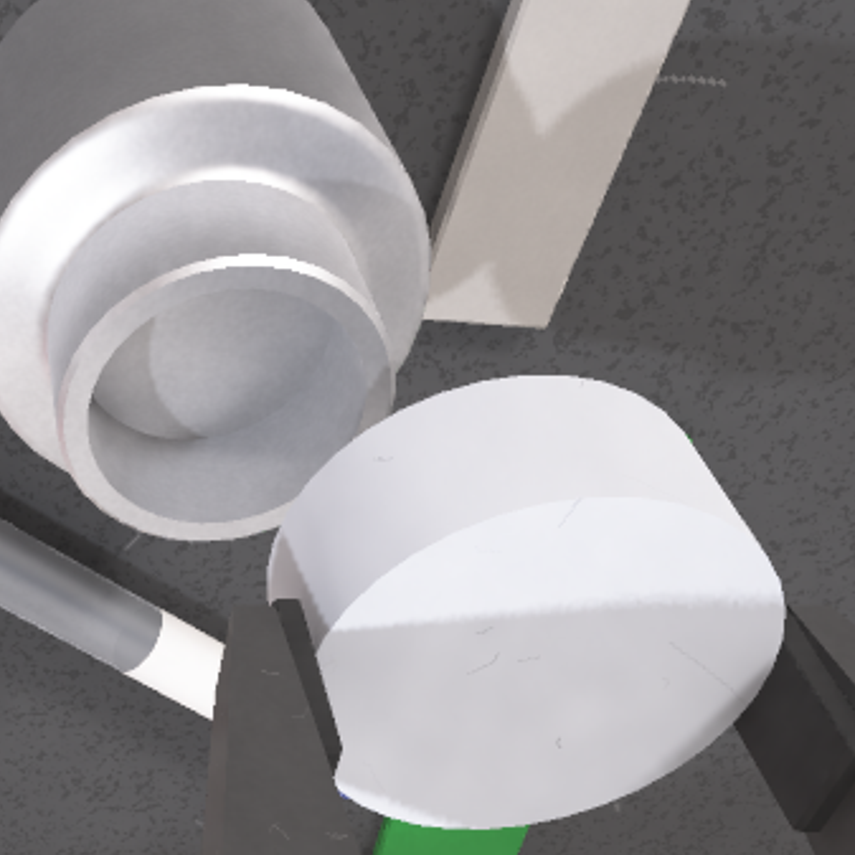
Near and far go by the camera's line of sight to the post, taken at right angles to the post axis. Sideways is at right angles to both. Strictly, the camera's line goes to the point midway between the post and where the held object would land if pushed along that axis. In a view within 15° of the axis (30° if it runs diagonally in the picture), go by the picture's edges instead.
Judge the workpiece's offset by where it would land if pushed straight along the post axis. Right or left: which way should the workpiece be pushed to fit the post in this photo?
It should be pushed to the left.
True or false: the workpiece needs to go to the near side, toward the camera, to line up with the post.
True
